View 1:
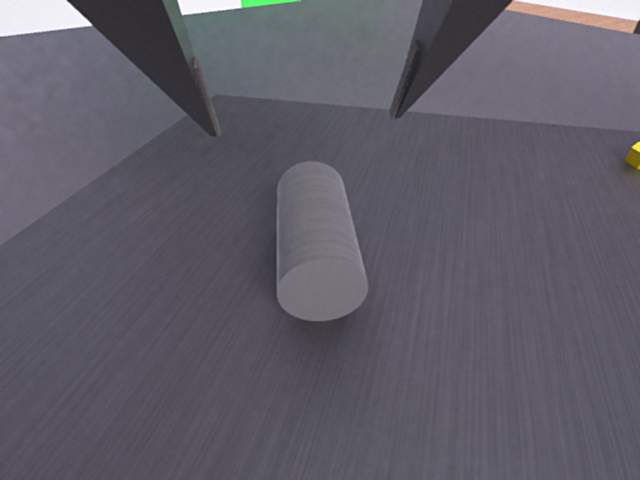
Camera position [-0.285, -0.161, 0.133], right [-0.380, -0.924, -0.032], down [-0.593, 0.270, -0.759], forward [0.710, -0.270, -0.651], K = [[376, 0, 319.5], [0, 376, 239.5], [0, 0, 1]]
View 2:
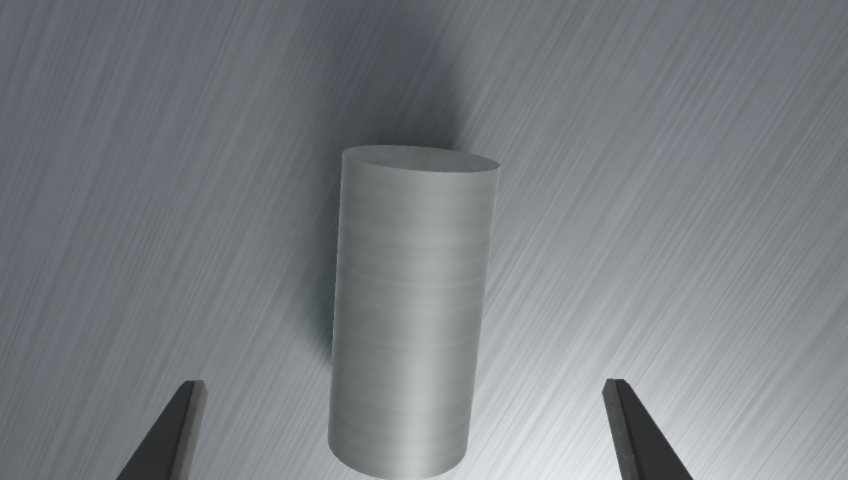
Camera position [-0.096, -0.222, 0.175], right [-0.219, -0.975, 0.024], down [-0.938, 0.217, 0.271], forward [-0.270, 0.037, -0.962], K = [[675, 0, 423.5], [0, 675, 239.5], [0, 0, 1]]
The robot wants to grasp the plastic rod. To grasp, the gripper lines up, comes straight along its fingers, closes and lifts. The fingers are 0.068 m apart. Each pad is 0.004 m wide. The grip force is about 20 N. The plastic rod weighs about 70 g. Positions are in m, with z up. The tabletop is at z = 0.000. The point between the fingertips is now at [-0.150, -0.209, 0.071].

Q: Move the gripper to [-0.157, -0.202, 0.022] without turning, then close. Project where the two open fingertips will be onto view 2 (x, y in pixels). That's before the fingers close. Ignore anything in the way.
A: [244, 322] and [524, 321]

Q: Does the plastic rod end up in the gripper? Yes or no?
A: Yes

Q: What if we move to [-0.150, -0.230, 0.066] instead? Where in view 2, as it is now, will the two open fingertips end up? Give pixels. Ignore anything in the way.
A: [328, 349] and [712, 348]

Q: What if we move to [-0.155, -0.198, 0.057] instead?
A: [177, 387] and [531, 385]
